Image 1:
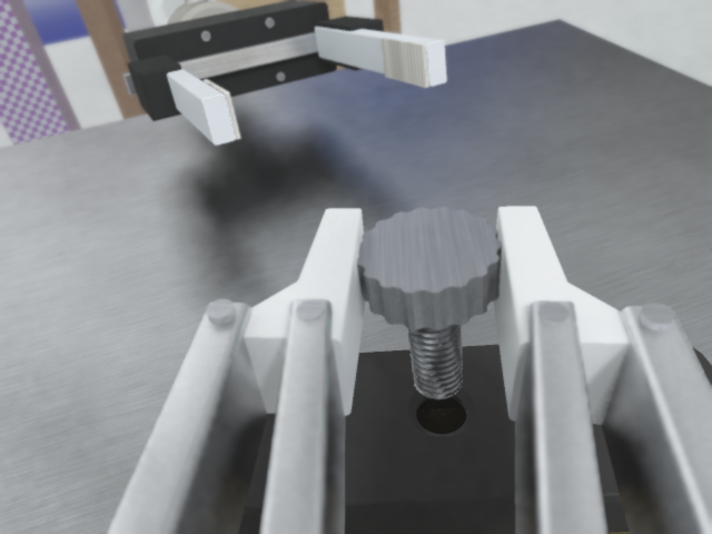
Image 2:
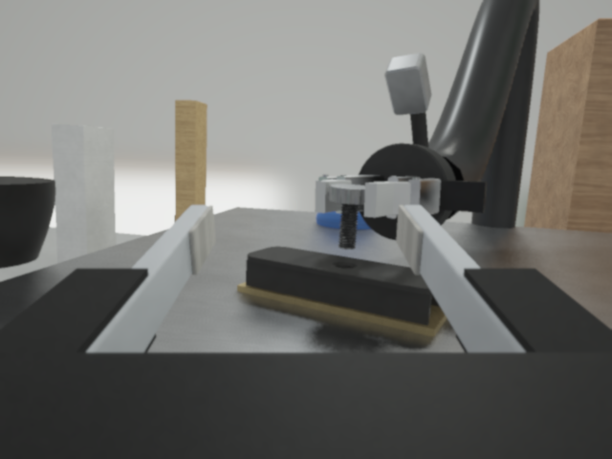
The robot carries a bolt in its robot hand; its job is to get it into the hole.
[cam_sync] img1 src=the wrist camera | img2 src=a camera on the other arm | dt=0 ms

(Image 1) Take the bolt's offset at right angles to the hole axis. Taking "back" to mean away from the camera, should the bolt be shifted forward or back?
back
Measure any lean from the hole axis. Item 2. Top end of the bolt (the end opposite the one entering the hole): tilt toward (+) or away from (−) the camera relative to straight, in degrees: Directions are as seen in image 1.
-2°
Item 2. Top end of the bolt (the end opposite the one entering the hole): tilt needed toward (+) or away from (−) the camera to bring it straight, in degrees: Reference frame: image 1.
2°
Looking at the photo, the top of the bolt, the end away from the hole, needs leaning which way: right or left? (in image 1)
right
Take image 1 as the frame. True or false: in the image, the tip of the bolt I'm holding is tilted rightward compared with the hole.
True
